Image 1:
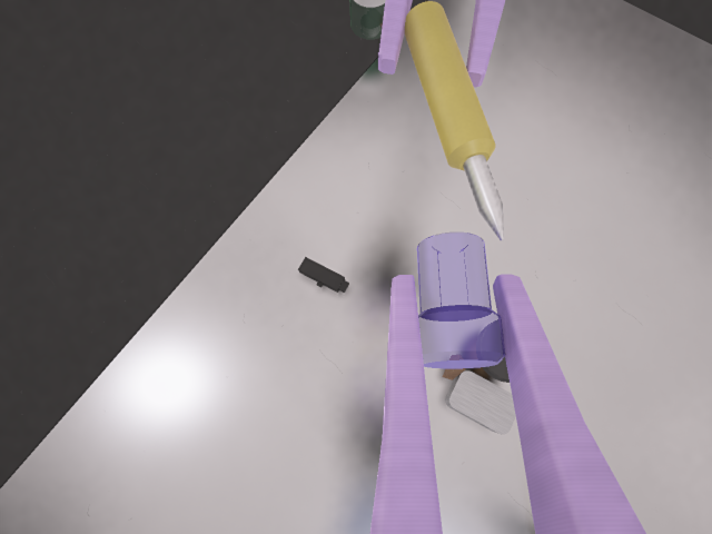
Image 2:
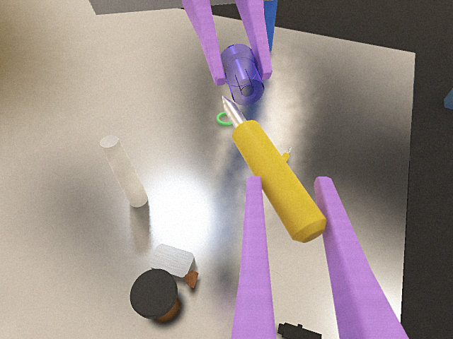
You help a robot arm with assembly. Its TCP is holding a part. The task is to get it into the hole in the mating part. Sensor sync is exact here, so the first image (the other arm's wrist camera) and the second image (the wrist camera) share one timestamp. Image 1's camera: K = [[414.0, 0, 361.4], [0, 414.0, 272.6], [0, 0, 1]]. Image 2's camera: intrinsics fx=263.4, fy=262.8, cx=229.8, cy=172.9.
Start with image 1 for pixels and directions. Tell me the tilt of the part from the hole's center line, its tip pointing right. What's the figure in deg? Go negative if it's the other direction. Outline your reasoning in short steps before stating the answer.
Tip at [502, 240]
50 mm back along its center line: [435, 55]
If it were straight, that would be at [479, 50]
The difference has a component of 43.9 px left
At about 4.32 px/mm, that's 43.9 / 4.32 = 10.2 mm
Its rear end leans asin(10.2 / 50) = 12° that way, so its tip points right
=> 12
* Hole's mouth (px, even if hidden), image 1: [450, 244]
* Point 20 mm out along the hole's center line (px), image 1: [443, 160]
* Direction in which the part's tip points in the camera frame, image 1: [0.21, 0.92, -0.32]
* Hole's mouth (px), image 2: [248, 92]
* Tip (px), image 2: [222, 96]
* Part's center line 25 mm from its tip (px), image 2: [250, 139]
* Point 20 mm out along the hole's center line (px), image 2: [261, 127]
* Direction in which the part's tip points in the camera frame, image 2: [-0.40, -0.75, 0.53]
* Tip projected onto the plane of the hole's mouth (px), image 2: [222, 95]
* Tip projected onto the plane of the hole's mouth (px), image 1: [502, 243]
